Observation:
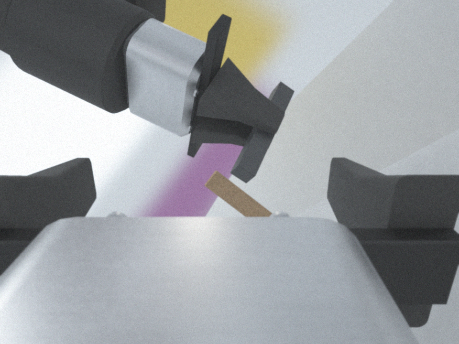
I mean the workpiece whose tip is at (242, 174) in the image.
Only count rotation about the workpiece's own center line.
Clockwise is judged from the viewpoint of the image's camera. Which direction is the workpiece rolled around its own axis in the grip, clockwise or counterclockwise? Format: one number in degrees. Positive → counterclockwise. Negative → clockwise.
-13
